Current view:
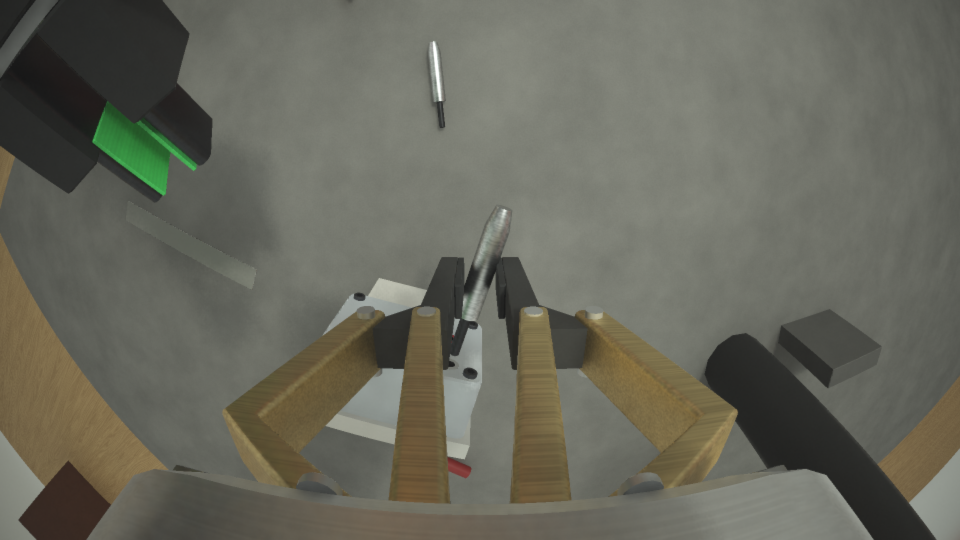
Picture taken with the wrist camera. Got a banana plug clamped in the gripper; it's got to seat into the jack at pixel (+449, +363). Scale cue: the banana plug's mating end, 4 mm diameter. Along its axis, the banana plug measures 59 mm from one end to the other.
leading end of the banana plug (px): (453, 354)
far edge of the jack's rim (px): (450, 361)
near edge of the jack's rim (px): (448, 366)
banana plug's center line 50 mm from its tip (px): (495, 233)
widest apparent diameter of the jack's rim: 11 px
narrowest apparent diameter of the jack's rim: 6 px
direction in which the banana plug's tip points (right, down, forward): [-0.31, 0.89, 0.35]
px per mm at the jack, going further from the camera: 1.3
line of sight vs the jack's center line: 56°
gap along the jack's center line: 11.4 mm
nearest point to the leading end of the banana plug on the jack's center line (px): (455, 341)
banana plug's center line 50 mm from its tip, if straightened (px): (488, 230)
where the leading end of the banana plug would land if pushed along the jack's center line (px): (446, 377)
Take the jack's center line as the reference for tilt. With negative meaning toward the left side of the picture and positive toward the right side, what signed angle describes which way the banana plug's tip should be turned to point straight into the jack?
+3°
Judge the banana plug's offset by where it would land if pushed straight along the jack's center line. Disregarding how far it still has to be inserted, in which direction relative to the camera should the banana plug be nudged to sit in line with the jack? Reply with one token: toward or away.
away
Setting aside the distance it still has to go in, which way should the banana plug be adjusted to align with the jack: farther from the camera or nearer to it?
Farther
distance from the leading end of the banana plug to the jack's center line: 9.8 mm
